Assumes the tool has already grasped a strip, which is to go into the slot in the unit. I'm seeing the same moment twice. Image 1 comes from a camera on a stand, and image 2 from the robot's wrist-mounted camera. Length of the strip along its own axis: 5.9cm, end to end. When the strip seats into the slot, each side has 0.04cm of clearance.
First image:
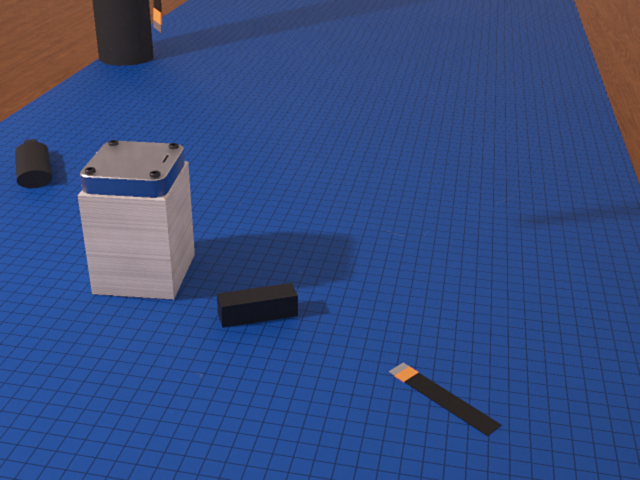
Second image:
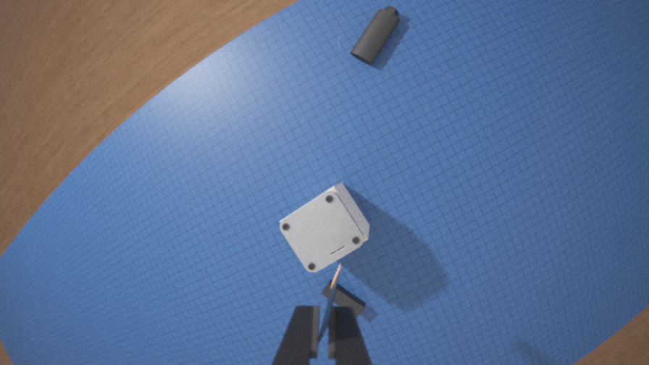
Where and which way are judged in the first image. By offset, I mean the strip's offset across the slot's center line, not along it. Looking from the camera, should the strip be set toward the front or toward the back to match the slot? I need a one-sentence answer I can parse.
It should be set toward the front.
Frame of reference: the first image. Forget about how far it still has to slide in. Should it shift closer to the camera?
Yes
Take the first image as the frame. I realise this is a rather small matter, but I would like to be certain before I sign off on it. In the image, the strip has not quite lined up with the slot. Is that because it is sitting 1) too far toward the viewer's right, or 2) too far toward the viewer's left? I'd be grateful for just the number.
1
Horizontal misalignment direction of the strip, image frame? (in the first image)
right
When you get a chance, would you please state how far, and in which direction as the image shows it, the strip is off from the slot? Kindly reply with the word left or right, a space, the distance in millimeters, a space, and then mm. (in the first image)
right 1.5 mm
